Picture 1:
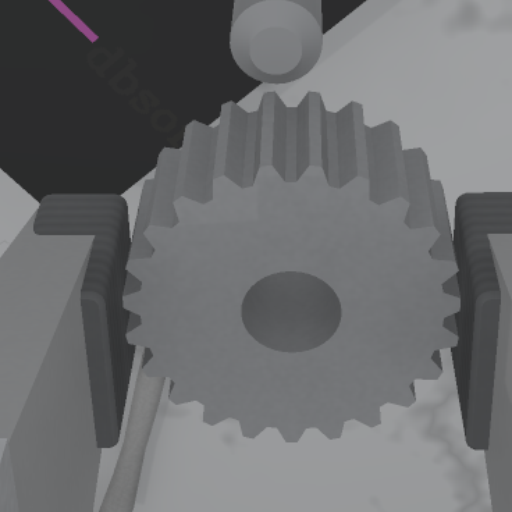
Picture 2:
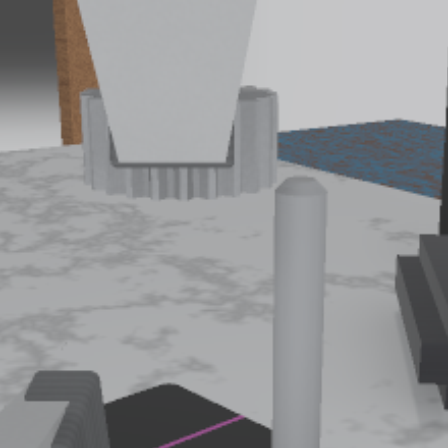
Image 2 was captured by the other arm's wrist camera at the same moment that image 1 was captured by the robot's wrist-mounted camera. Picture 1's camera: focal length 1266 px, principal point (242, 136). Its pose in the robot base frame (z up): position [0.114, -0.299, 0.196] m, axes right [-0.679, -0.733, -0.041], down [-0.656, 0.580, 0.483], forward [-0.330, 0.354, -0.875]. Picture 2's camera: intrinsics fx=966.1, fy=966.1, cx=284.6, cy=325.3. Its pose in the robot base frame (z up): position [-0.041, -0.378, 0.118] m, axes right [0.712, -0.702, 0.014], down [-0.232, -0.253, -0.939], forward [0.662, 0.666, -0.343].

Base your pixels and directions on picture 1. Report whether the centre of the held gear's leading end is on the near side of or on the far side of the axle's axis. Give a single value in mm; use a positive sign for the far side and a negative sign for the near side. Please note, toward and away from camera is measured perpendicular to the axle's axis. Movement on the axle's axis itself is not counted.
20
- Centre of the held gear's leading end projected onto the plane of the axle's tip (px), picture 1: (292, 228)
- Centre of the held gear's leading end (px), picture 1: (292, 228)
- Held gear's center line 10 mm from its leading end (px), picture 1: (291, 285)
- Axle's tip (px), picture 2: (301, 179)
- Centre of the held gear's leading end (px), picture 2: (181, 179)
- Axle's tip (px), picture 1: (275, 51)
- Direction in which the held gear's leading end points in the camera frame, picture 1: [0.04, -0.48, 0.87]
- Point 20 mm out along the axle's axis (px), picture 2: (303, 58)
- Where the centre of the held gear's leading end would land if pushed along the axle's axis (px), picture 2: (181, 180)
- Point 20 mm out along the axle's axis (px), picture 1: (271, 153)
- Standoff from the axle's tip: 0 mm
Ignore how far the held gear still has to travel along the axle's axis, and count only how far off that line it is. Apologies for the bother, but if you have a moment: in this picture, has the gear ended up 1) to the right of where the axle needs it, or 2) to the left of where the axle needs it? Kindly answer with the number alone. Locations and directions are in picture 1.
1
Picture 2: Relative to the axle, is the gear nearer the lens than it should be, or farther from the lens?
Nearer
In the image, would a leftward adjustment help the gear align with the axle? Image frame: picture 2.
No
